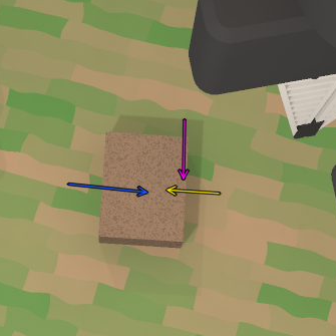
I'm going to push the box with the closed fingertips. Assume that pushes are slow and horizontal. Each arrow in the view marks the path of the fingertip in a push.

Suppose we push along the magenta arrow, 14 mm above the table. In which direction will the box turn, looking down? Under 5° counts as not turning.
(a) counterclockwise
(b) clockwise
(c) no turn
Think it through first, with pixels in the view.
The push goes from (184, 119) to (183, 178).
In the view, it goes mostly down.
The center of mass is at (143, 190).
The push's line passes right of the center of mass.
Pushing down, right of the center of mass, turns it clockwise.
Answer: b
